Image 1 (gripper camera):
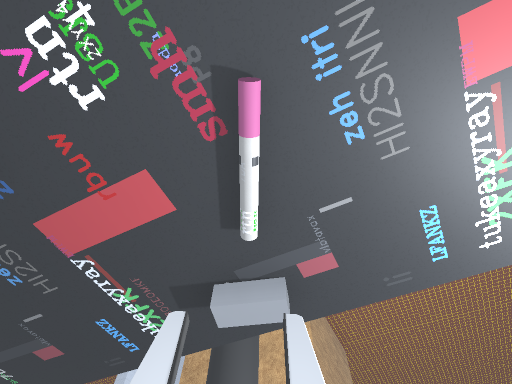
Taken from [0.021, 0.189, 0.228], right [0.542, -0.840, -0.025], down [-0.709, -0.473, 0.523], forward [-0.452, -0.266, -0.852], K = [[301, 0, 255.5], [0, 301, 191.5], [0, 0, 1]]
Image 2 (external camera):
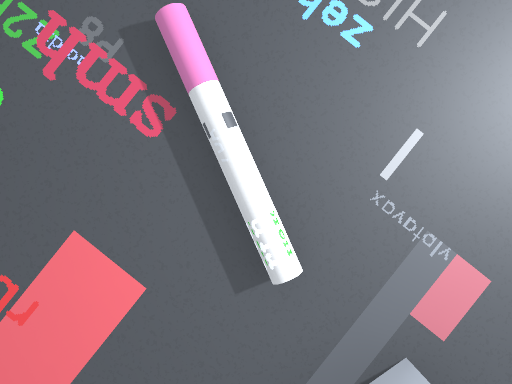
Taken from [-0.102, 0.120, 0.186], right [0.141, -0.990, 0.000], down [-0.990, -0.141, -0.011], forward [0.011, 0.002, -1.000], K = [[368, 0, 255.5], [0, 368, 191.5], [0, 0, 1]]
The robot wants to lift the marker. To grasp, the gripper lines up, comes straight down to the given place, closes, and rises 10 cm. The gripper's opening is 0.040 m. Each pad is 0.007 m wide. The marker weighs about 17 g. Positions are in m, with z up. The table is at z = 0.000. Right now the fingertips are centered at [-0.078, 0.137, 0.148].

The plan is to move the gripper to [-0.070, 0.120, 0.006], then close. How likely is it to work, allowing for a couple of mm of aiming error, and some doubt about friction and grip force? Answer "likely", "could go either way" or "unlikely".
unlikely

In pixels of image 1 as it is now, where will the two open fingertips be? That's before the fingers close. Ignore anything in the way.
[248, 169] and [296, 169]

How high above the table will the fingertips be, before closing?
0.006 m

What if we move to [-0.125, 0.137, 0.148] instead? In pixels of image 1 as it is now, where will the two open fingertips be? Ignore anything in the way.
[146, 366] and [227, 368]

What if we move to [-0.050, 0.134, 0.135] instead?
[231, 258] and [327, 260]
